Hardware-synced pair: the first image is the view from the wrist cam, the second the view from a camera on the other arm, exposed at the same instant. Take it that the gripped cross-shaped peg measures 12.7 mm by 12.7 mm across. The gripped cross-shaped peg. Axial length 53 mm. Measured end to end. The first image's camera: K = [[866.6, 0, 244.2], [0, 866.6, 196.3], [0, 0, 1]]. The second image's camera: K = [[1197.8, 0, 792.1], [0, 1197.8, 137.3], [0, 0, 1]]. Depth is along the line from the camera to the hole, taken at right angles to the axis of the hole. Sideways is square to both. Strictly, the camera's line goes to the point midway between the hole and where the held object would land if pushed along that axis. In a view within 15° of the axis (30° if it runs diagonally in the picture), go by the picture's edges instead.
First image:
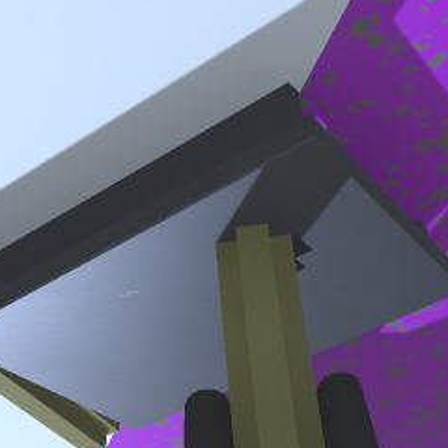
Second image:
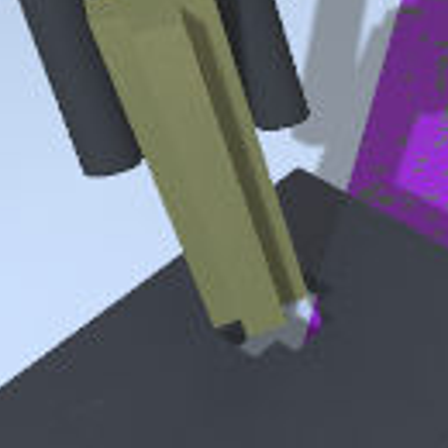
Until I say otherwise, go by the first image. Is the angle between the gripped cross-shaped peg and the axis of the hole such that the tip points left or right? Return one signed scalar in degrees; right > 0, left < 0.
0

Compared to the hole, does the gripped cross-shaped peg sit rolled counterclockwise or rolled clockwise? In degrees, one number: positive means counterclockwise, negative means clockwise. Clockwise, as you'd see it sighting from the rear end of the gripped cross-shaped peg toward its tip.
-31

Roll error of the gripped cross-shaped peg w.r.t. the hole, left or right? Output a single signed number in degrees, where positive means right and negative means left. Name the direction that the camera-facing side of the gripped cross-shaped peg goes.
31

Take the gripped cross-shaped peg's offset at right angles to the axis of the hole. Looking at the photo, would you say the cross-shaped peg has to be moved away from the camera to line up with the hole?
Yes

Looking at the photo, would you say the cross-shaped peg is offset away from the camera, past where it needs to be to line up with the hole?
No

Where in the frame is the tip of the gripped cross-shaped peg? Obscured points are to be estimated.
(254, 248)

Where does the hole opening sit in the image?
(267, 257)

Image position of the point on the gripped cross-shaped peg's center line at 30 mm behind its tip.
(274, 411)

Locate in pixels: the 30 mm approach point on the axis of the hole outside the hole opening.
(289, 418)

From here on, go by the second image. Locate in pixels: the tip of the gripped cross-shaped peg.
(258, 298)

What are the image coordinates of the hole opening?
(278, 311)

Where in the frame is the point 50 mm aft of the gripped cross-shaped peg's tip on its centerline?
(155, 15)

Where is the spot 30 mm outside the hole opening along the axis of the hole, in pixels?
(224, 157)

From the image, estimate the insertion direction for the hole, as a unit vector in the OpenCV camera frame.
[-0.07, 0.73, 0.68]

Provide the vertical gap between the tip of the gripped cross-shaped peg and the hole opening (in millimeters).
0 mm

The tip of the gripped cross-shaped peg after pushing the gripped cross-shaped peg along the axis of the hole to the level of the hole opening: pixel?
(258, 299)

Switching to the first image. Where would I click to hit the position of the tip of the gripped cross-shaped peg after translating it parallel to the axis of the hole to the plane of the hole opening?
(254, 247)
